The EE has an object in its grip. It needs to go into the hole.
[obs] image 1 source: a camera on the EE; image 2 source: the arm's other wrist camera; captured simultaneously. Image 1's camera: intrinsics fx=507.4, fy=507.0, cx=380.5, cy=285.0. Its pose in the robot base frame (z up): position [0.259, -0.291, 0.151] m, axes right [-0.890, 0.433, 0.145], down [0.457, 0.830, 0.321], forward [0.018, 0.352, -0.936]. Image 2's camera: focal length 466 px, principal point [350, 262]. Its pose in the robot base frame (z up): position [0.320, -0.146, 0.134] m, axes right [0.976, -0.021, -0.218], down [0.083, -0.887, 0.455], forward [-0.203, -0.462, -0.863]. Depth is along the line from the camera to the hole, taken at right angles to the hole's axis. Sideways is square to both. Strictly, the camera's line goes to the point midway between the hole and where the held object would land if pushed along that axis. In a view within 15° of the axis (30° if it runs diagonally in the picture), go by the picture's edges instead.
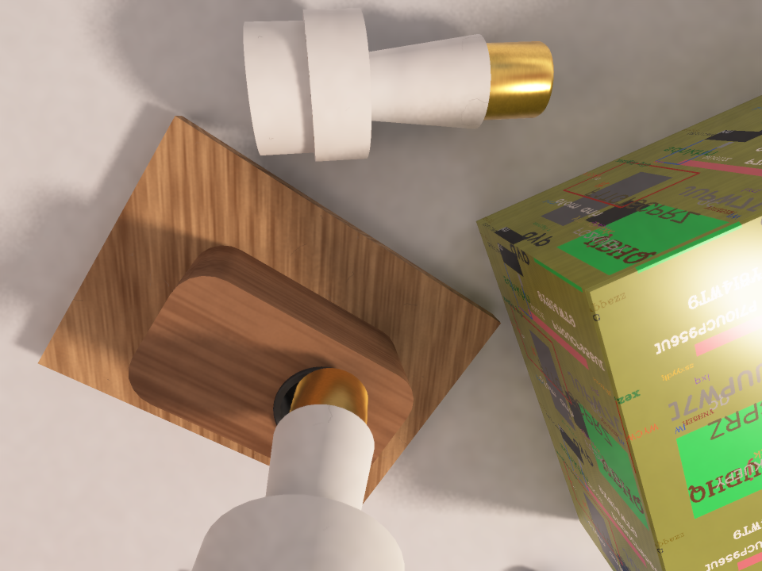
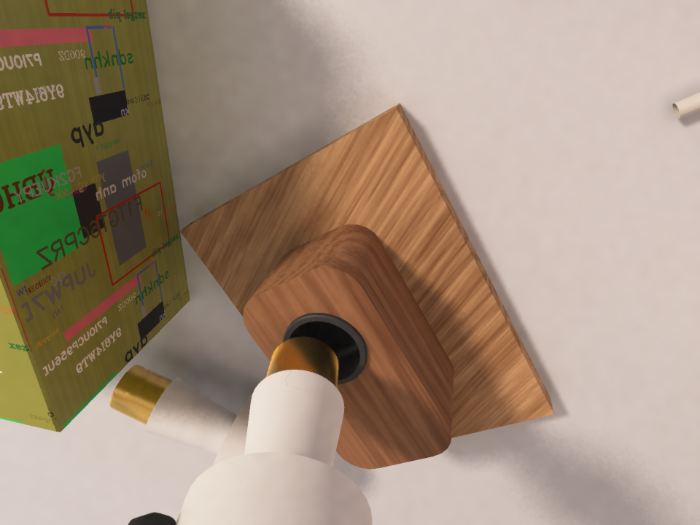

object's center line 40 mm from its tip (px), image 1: [307, 537]
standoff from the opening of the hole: 1.9 mm
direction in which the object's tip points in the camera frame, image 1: [0.02, -0.43, 0.90]

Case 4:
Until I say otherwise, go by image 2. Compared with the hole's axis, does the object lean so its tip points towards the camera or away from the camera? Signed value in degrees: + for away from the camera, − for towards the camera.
6

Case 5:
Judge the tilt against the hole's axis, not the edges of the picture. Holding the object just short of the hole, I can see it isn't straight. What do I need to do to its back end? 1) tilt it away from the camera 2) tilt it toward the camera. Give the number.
1

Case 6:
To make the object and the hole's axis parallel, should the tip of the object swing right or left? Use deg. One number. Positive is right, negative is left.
10

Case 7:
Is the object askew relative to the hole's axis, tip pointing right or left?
left
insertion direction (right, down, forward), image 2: [0.22, -0.46, 0.86]
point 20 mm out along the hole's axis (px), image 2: [300, 405]
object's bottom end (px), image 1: [331, 396]
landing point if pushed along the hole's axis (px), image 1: [331, 392]

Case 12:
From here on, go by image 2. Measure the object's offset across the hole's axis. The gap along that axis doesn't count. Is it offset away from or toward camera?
Away

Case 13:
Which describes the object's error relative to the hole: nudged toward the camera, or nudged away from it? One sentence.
It's nudged away from the camera.
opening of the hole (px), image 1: [320, 410]
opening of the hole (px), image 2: [323, 352]
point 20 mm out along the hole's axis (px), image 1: [323, 460]
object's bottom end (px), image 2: [305, 363]
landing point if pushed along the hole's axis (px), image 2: [307, 358]
